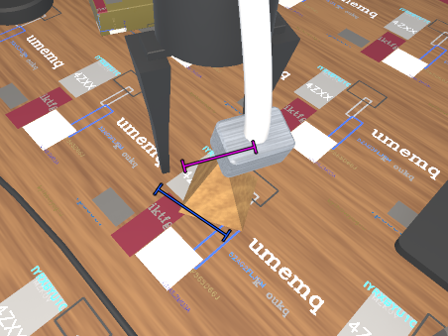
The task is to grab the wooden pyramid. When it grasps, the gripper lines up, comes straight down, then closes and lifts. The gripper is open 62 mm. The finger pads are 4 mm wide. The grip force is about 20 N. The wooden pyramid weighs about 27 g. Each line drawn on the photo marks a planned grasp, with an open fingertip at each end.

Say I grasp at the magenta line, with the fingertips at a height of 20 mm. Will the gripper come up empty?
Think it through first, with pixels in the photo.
Open fingertips: (183, 166) and (254, 146)
Way in: clear.
The fingers overlap it by 1 mm from their tips.
They only catch its edge, so the first finger pushes it aside.
Answer: Yes.
